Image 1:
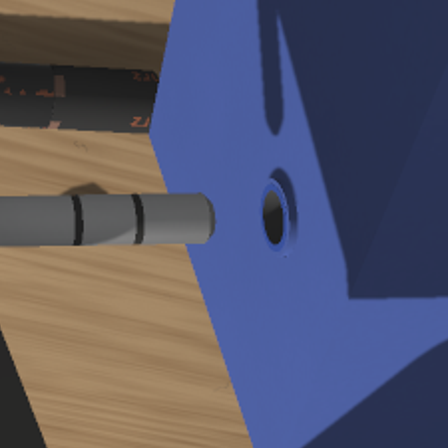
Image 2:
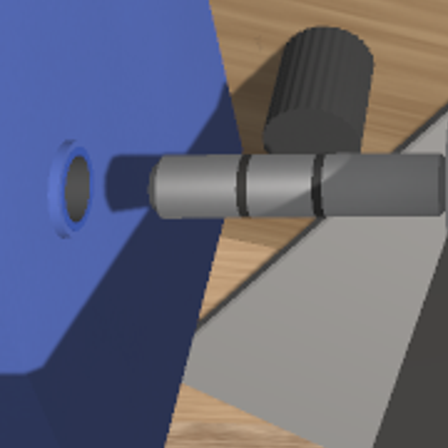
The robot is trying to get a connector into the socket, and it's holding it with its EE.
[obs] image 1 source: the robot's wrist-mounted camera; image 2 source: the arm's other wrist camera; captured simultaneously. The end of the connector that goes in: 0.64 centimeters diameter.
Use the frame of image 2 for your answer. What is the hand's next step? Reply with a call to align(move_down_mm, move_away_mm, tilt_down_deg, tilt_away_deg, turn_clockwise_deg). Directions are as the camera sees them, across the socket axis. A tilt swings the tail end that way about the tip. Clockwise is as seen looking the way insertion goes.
align(0.1, -0.1, 0, 0, 0)
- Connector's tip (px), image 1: (209, 217)
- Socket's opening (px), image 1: (273, 217)
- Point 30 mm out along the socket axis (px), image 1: (34, 221)
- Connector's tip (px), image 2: (155, 186)
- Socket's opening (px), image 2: (77, 188)
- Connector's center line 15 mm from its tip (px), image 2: (302, 185)
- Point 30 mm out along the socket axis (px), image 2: (371, 185)
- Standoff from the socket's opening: 7.9 mm
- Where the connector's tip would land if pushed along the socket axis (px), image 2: (78, 187)
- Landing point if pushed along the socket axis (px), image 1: (273, 216)
